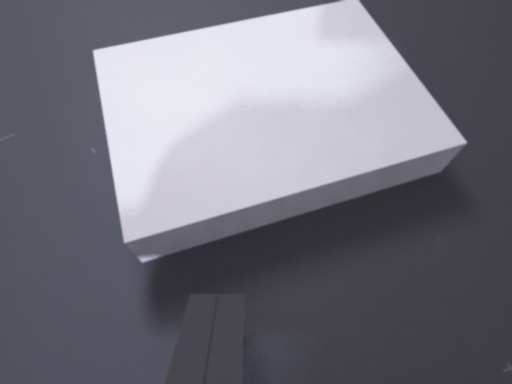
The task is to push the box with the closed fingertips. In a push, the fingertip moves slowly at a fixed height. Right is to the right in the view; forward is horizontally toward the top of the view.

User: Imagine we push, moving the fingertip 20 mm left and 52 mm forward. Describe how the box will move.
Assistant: It slides, and turns clockwise by about 20° (seen from above).
